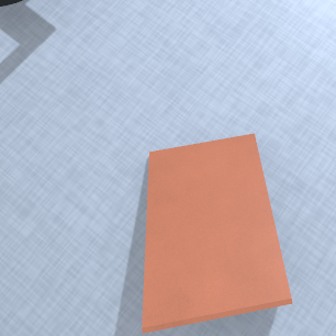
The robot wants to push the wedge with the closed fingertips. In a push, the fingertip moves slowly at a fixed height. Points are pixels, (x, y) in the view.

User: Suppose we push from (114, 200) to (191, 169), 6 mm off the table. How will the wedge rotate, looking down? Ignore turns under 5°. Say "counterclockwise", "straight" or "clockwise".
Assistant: clockwise
